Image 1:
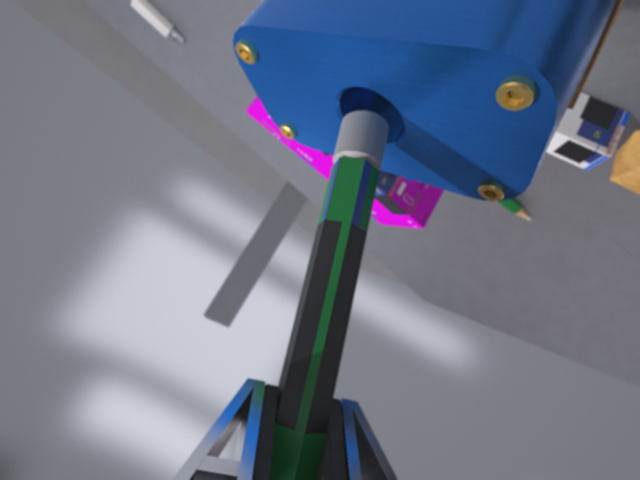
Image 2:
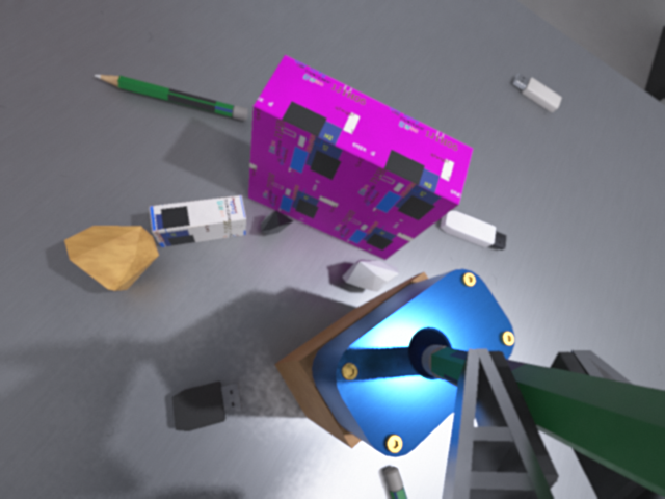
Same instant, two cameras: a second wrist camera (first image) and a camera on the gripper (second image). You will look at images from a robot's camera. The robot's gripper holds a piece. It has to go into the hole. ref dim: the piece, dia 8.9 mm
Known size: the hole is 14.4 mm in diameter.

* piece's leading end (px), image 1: [366, 121]
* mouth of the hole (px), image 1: [369, 119]
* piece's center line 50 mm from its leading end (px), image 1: [302, 401]
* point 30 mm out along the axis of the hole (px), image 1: [285, 244]
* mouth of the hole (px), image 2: [430, 352]
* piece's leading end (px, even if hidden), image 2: [436, 360]
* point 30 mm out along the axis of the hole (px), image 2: [503, 355]
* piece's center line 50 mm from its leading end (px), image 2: [518, 390]
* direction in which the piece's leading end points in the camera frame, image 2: [0.04, 0.22, 0.98]
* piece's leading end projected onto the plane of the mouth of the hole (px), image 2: [432, 360]
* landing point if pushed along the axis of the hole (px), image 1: [371, 113]
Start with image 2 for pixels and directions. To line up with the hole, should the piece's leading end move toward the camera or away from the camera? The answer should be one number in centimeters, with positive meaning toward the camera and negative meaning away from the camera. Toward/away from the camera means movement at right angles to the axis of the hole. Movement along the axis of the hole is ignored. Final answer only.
0.04
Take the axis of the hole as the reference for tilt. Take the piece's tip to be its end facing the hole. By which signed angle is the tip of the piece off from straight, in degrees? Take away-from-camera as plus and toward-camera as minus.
+18°
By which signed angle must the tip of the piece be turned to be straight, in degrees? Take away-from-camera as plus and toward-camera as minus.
-18°
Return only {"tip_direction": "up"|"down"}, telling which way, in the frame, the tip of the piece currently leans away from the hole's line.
{"tip_direction": "up"}
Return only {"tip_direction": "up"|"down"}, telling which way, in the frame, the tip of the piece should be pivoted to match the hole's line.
{"tip_direction": "down"}
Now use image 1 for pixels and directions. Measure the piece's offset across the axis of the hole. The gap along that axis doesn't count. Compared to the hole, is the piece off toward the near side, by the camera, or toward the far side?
Toward the near side, 2.1 mm.
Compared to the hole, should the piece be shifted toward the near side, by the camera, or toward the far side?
Toward the far side, 2.1 mm.
